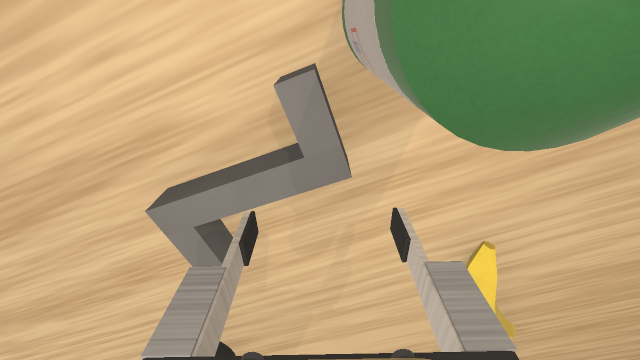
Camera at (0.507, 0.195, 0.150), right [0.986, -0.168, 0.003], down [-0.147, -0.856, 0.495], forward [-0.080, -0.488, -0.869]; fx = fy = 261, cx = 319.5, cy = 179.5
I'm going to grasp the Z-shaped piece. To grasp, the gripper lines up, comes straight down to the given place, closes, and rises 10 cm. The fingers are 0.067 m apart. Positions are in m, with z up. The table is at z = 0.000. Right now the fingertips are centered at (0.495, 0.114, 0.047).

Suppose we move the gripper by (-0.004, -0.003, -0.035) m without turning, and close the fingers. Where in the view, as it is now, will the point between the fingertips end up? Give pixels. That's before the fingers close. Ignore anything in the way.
(317, 189)

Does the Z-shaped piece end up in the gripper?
No

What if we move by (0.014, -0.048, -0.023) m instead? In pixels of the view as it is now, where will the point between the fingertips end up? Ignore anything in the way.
(355, 252)

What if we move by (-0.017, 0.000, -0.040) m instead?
(296, 184)

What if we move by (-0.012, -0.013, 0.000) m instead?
(304, 242)

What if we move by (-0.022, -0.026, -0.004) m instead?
(292, 255)

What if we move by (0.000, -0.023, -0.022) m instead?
(329, 225)

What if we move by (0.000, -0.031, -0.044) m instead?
(329, 215)
